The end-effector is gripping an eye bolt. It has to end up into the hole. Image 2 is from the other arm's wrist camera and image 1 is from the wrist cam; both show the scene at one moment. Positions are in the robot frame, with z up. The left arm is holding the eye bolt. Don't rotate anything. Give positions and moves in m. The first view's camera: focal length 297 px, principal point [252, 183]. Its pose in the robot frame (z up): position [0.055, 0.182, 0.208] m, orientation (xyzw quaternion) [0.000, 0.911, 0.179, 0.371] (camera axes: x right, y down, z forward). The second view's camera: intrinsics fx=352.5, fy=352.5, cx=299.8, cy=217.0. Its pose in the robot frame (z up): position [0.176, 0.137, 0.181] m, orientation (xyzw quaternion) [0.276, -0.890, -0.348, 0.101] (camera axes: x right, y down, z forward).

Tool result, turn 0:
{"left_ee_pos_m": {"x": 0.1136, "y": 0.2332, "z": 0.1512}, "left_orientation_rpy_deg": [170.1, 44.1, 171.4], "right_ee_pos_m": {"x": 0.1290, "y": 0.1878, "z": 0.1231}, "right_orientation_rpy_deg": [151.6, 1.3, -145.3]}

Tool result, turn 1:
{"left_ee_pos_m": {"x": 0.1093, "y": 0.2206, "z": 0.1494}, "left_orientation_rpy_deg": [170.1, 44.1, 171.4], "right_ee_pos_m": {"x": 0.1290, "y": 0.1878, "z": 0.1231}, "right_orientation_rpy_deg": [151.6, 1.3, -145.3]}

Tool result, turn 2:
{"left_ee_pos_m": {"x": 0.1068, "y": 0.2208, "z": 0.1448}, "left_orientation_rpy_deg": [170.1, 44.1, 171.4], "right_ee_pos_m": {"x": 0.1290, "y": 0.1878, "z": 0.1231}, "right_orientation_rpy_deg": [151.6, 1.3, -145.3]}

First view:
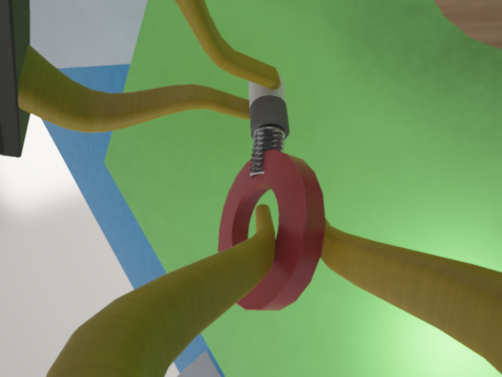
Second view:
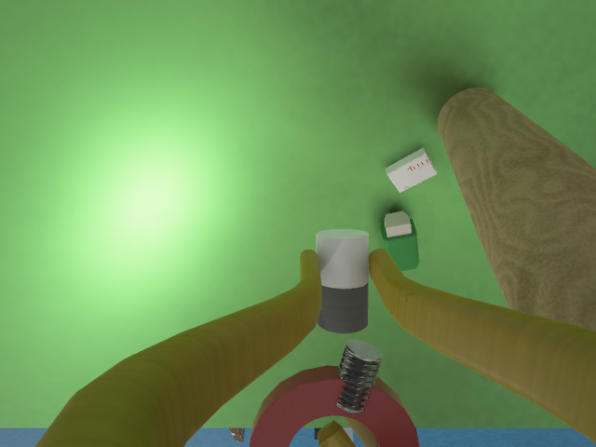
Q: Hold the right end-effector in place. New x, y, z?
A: {"x": 0.1290, "y": 0.1878, "z": 0.1231}
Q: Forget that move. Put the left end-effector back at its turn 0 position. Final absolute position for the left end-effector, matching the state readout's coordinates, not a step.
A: {"x": 0.1136, "y": 0.2332, "z": 0.1512}
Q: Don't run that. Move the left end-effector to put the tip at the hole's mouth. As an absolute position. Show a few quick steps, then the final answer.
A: Now at {"x": 0.1068, "y": 0.2208, "z": 0.1448}
Move by {"x": 0.0052, "y": 0.0016, "z": -0.0063}
x: 0.1068 + 0.0052 = 0.1120
y: 0.2208 + 0.0016 = 0.2224
z: 0.1448 - 0.0063 = 0.1385
Final answer: {"x": 0.1120, "y": 0.2224, "z": 0.1385}
